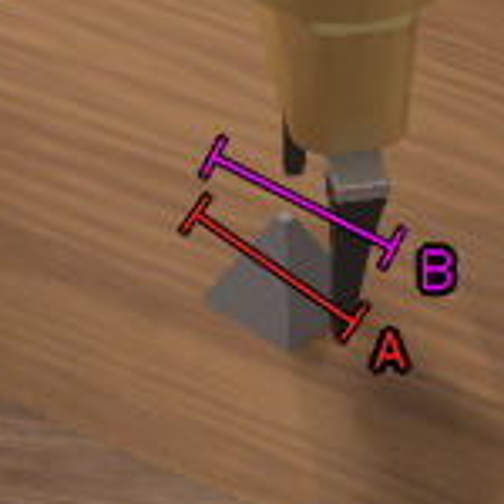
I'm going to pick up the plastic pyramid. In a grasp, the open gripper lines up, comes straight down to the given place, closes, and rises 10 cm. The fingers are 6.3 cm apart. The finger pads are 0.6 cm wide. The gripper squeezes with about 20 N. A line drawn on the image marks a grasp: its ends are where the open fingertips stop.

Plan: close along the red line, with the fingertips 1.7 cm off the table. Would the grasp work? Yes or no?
Yes
